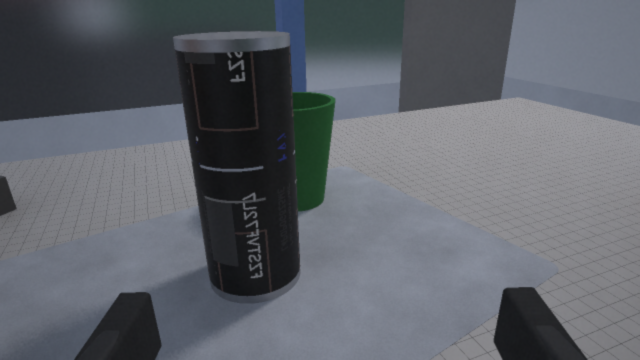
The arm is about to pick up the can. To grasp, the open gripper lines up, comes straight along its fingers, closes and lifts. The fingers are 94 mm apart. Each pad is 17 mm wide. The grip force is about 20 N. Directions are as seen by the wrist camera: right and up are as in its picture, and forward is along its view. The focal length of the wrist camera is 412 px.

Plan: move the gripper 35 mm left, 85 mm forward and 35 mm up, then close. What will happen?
A finger catches its edge, and pushes it aside.

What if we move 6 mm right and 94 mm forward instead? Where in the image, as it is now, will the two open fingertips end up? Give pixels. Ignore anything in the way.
[242, 256] and [428, 254]

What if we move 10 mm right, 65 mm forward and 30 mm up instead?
[239, 199] and [456, 196]

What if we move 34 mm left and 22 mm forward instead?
[80, 296] and [364, 293]

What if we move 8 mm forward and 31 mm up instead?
[168, 207] and [485, 202]

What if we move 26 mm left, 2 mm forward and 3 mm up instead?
[69, 304] and [402, 300]

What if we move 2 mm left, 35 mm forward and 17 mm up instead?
[190, 239] and [450, 235]

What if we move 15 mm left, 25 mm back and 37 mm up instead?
[41, 190] and [477, 183]

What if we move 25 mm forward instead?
[186, 294] and [465, 291]
